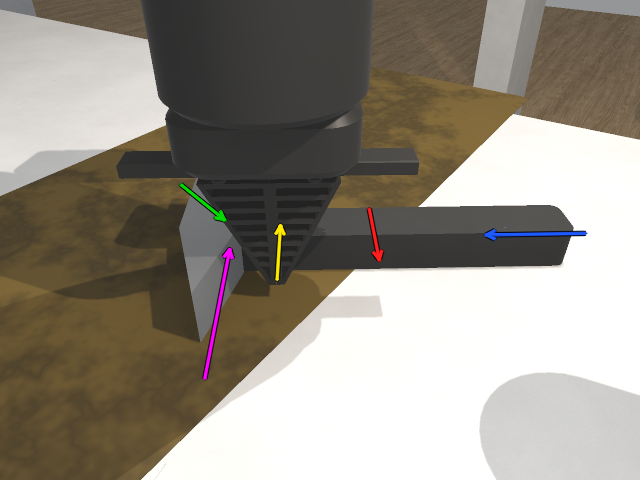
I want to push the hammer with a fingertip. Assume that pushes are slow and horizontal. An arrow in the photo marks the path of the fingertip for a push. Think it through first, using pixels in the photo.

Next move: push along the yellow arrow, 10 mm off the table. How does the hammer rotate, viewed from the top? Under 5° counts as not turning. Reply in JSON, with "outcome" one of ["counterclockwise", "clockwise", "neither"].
Center of mass: (234, 231)
Path: (277, 279) to (280, 225)
Looking along the push, its line passes 22 mm right of the center of mass.
Pushing on the right turns it counterclockwise.
Answer: {"outcome": "counterclockwise"}
